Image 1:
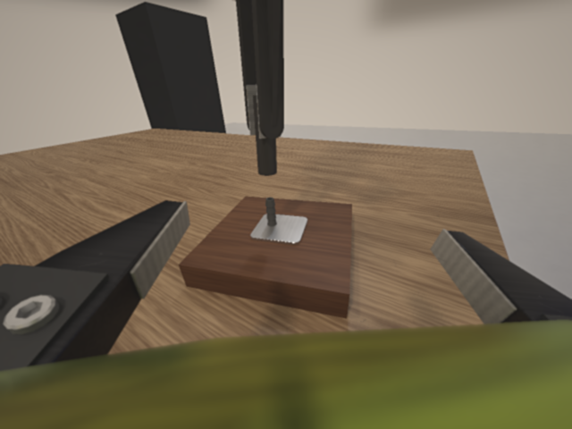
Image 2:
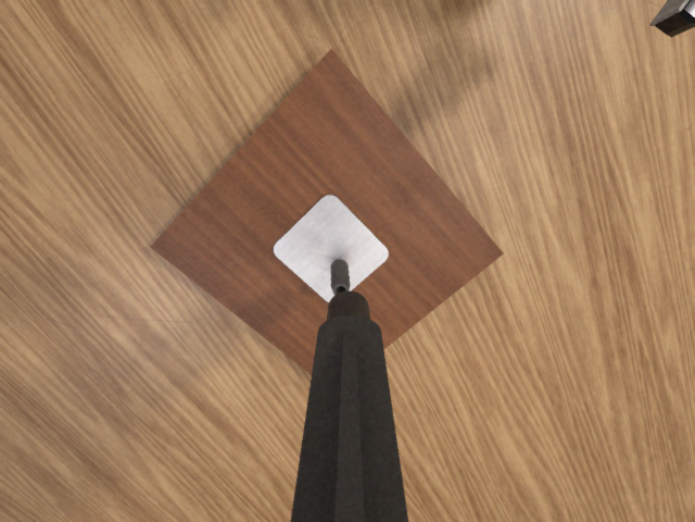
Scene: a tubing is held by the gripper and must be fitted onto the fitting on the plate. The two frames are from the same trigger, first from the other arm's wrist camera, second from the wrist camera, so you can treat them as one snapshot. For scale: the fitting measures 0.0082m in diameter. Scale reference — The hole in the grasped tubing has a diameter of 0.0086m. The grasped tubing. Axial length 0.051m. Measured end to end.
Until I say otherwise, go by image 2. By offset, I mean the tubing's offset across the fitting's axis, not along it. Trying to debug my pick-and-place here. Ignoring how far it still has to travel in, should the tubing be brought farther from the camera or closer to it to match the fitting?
Farther

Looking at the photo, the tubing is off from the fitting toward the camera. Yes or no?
Yes
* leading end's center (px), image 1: (267, 172)
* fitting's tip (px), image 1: (269, 198)
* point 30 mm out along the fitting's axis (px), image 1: (266, 162)
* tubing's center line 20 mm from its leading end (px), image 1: (266, 145)
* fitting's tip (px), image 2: (340, 290)
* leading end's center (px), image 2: (348, 308)
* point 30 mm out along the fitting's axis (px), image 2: (343, 331)
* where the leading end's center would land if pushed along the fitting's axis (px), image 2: (346, 279)
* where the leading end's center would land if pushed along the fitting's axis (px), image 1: (270, 201)
